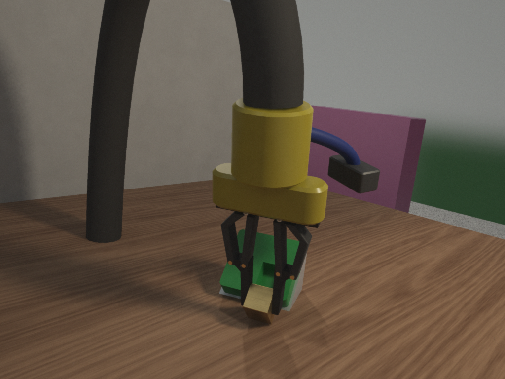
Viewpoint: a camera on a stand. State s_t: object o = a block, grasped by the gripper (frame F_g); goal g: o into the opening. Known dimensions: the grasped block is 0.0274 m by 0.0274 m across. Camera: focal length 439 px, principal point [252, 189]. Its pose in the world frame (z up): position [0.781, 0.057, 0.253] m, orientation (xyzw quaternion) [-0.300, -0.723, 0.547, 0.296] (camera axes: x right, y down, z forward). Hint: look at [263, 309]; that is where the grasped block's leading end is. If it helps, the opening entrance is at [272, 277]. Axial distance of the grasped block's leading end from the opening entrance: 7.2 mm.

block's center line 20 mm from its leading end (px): [261, 303]
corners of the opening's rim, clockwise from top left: [263, 261], [289, 267], [282, 293], [254, 286]
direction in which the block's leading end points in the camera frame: [0.16, 0.56, 0.82]
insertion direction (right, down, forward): [0.15, 0.59, 0.79]
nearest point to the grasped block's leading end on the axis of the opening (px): [271, 274]
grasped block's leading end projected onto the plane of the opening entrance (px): [264, 312]
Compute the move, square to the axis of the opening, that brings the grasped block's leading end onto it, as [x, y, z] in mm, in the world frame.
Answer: [-28.8, -15.0, 29.6]
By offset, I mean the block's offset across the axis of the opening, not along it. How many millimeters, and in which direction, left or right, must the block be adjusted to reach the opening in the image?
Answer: 20 mm, right
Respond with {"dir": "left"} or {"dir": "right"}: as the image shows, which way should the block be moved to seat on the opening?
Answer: {"dir": "right"}
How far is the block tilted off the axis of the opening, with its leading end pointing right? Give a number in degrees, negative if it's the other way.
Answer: +1
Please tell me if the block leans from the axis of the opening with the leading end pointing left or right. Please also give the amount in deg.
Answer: 1 degree right
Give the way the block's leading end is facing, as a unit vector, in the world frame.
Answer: [-0.66, -0.26, -0.71]
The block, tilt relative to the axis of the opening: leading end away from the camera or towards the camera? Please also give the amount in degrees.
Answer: 2 degrees away
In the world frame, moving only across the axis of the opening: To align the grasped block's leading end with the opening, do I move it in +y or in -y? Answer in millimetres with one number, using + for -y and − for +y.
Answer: +15
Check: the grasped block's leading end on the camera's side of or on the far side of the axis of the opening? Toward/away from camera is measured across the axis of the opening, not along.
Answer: camera's side
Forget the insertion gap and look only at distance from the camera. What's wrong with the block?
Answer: Too close to the camera.
